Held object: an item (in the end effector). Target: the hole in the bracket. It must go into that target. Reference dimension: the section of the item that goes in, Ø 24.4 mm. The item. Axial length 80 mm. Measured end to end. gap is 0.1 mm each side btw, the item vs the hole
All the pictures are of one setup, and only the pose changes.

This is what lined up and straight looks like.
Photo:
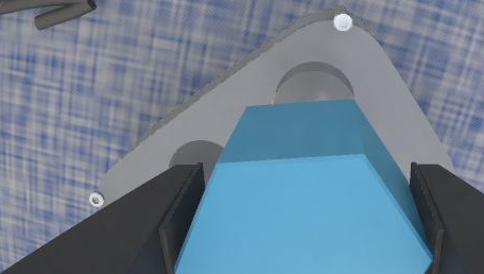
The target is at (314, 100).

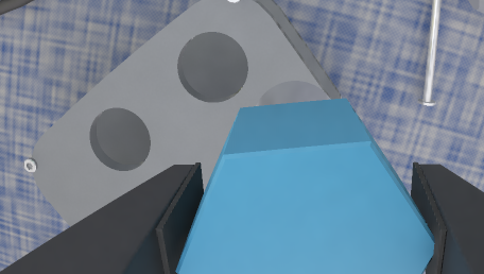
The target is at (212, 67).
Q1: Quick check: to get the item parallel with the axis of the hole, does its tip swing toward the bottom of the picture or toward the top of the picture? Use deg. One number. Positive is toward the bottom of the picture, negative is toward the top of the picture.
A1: -2.4
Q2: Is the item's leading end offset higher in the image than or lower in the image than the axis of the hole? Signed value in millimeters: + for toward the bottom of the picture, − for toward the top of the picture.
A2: 11
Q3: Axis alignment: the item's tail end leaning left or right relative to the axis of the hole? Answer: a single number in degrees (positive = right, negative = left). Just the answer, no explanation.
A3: 3.8
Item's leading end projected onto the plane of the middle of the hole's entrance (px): (298, 98)
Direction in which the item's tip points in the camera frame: [-0.08, -0.37, 0.92]
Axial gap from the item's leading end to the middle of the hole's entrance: 27 mm

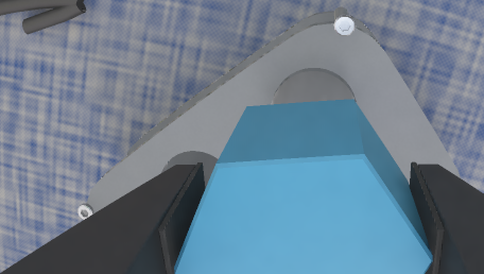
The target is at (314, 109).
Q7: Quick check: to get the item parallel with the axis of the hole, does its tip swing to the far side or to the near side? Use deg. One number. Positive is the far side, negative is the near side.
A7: 0.2
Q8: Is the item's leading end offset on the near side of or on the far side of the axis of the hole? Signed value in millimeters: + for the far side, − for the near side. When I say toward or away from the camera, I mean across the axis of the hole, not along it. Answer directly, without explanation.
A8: 0
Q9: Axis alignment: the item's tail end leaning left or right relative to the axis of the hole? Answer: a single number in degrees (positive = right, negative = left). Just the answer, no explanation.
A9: 0.0
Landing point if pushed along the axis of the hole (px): (313, 109)
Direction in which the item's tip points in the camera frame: [0.00, -0.42, 0.91]
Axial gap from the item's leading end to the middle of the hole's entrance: 2 mm

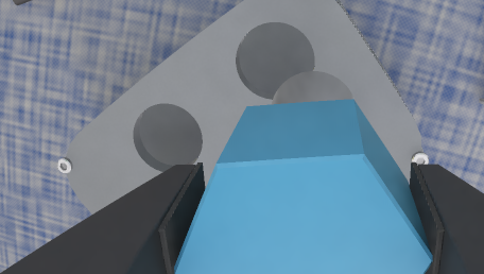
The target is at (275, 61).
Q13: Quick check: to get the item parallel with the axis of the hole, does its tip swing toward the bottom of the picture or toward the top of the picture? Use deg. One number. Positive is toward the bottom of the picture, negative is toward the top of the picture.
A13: 0.0
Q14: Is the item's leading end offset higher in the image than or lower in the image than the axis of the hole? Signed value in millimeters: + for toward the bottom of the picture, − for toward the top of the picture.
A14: 12
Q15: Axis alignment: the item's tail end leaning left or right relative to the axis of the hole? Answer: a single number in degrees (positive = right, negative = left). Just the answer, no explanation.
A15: 0.0
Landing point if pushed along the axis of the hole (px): (314, 98)
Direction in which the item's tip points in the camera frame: [0.00, -0.42, 0.91]
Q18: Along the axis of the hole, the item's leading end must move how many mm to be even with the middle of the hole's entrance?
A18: Hard to tell from nearly end-on: roughly 9 to 26 mm. A look from the side would settle it.

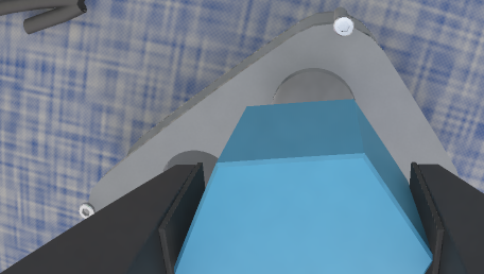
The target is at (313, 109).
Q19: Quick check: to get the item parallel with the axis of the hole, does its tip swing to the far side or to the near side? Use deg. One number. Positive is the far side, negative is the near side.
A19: -0.2
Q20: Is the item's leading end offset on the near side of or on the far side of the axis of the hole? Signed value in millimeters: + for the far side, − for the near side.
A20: 0
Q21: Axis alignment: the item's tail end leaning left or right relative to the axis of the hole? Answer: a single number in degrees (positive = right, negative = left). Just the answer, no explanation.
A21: 0.0
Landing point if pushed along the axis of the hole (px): (313, 109)
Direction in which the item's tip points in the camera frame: [0.00, -0.42, 0.91]
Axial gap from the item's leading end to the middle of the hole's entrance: 3 mm
